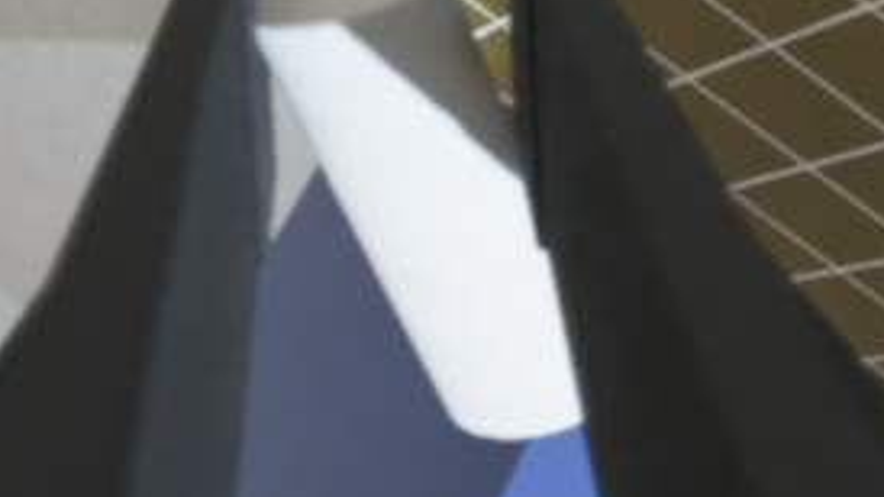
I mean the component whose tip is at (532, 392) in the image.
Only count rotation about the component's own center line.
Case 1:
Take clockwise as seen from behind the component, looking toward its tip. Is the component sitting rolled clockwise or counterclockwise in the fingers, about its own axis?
clockwise

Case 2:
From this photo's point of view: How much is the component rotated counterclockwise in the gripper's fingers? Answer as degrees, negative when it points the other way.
-4
